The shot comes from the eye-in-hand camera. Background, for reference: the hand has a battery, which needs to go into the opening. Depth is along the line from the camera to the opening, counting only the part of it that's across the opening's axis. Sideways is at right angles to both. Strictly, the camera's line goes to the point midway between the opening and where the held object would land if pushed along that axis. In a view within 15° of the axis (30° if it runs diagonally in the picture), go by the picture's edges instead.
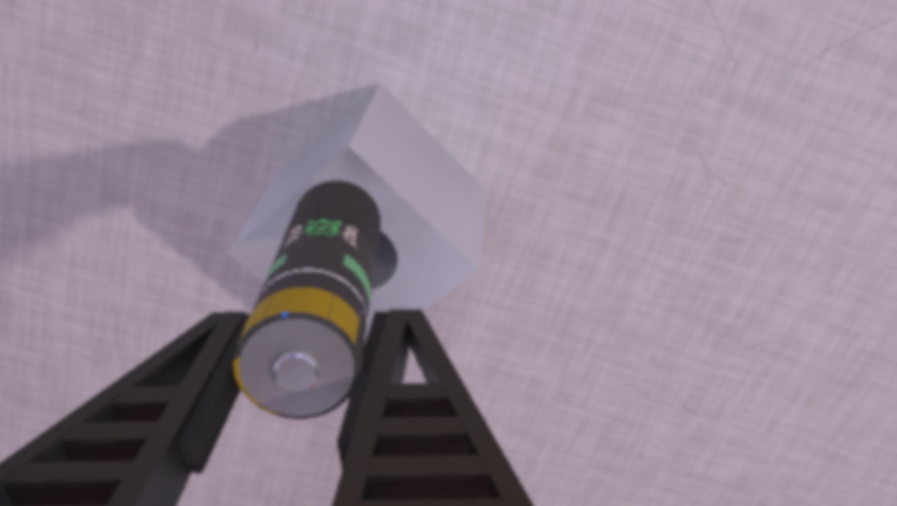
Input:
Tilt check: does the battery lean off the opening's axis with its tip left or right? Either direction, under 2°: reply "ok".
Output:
left
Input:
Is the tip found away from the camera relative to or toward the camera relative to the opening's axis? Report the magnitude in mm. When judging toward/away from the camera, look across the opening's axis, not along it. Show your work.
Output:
Tip at (338,219), opening at (358,257)
Gap along the axis ≈ 15.3 mm
Pushed straight in, it lands at (355,181)
Its miss has a component of 69.8 px toward the camera
Scale that way ≈ 4.58 px/mm
Offset = 69.8 / 4.58 = 15.2 mm
So: toward, 15.2 mm
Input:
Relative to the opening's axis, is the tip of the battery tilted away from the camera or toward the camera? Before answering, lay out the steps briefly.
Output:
If it were straight, the battery would be seen about 30° from end-on
It's seen about 21° from end-on
Its rear end leans 30 - 21 = 9° toward the camera, so its tip points away from the camera
So: away
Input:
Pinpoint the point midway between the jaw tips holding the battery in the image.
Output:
(319,324)
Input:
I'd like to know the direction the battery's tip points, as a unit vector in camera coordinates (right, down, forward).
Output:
[-0.14, -0.37, 0.92]
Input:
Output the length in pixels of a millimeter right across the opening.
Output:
5.3
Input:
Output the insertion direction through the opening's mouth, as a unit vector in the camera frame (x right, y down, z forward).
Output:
[-0.02, -0.49, 0.87]
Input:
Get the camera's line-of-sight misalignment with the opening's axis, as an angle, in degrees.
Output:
32°
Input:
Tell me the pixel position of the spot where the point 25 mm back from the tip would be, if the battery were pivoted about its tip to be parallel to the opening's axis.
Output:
(302,300)
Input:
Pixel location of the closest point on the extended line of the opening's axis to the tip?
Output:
(342,300)
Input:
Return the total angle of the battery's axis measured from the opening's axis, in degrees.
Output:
10°
